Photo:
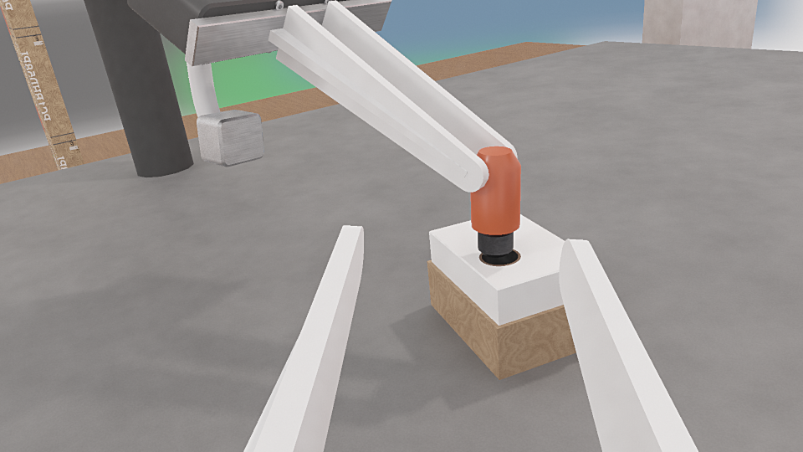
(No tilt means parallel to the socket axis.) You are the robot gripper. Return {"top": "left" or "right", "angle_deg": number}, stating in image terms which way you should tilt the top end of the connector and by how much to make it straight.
{"top": "left", "angle_deg": 2}

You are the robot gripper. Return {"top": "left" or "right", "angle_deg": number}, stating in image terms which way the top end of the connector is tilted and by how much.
{"top": "right", "angle_deg": 2}

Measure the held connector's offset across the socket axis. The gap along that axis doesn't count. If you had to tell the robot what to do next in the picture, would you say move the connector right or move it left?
I'd say move it right.

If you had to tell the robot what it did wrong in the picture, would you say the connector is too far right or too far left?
I'd say it's too far left.

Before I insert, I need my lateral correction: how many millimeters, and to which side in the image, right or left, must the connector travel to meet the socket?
1.9 mm, right
